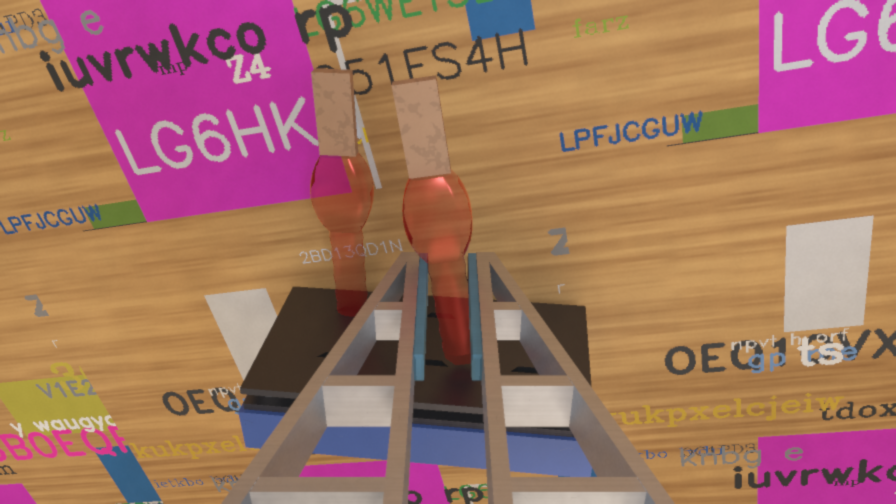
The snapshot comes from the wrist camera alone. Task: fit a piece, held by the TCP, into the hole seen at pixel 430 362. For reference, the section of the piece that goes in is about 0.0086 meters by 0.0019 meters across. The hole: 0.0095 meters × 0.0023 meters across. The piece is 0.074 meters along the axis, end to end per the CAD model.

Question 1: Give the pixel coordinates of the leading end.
(463, 363)

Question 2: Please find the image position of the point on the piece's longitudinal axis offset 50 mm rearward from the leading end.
(432, 187)

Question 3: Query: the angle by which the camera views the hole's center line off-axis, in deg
49 degrees

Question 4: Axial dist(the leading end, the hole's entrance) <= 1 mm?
Yes

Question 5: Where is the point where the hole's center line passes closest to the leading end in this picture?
(430, 360)

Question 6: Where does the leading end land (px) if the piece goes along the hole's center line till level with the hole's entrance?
(463, 365)

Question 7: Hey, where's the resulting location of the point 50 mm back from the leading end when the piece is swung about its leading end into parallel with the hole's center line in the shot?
(465, 188)

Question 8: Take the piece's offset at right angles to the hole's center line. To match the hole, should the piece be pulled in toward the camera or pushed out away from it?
Pushed out

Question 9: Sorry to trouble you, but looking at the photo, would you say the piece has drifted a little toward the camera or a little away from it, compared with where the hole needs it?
toward

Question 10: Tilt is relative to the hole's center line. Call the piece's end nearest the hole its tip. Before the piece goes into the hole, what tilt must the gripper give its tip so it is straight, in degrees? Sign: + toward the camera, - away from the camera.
-2°

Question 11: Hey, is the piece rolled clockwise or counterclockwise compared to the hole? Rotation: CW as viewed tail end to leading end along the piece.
Counterclockwise

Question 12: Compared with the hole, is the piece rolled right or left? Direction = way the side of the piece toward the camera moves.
Right

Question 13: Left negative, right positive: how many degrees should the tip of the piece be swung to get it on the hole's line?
-8°
